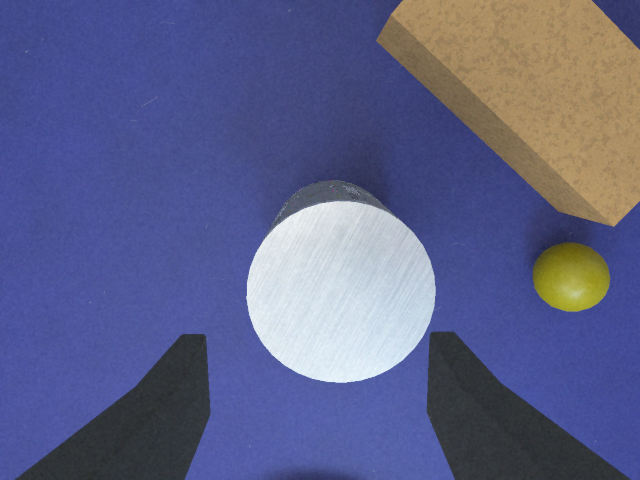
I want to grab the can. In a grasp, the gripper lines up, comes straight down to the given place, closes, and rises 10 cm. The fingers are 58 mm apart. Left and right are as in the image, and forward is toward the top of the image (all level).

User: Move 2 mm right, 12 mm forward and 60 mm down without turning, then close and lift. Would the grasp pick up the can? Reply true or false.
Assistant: false

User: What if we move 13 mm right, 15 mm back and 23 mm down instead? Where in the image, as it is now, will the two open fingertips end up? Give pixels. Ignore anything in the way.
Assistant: (266, 387) and (449, 385)
